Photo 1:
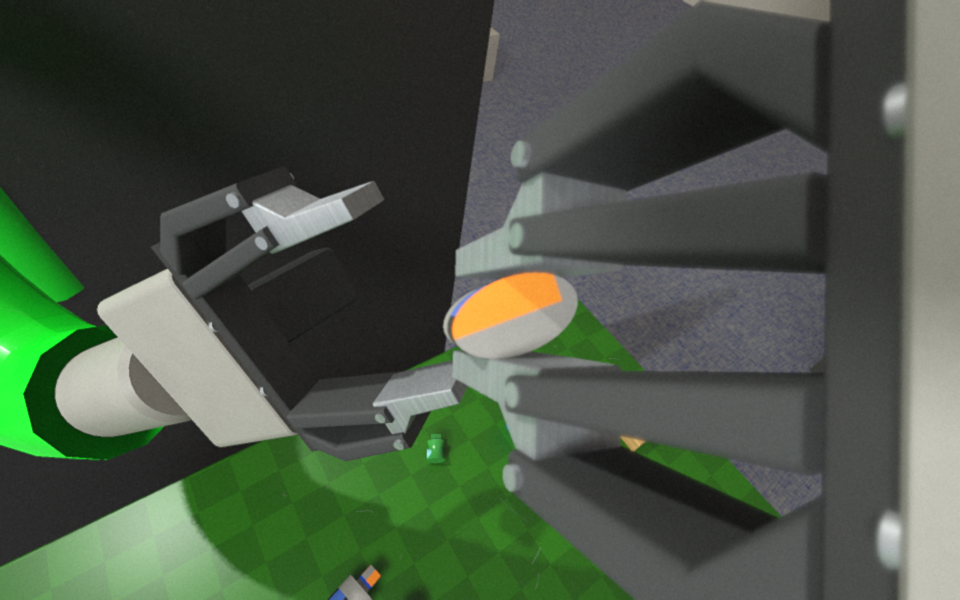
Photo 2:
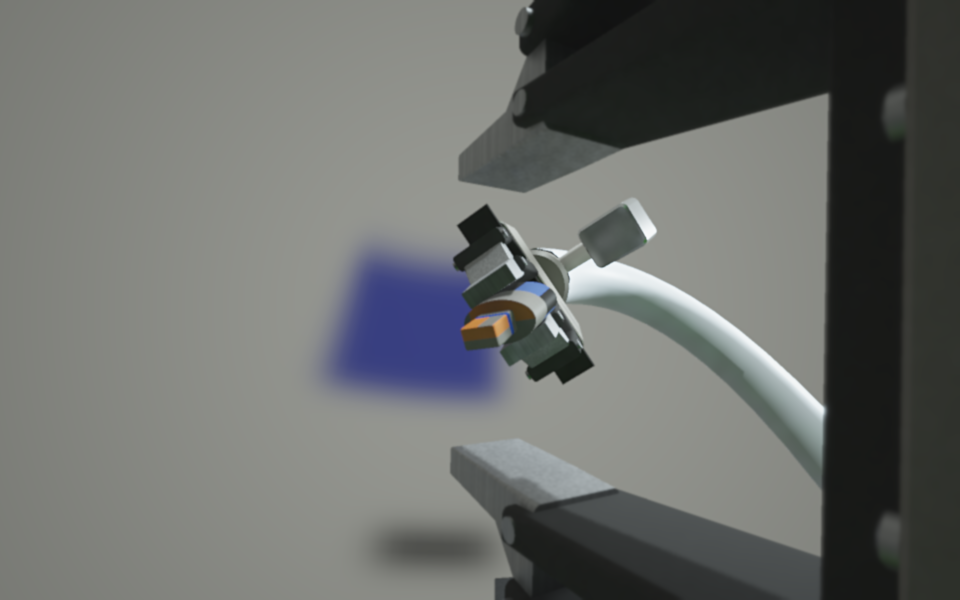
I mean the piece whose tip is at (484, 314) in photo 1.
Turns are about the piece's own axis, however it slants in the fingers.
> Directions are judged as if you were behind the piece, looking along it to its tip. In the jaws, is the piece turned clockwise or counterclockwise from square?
Counterclockwise
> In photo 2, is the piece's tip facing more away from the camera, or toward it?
Toward
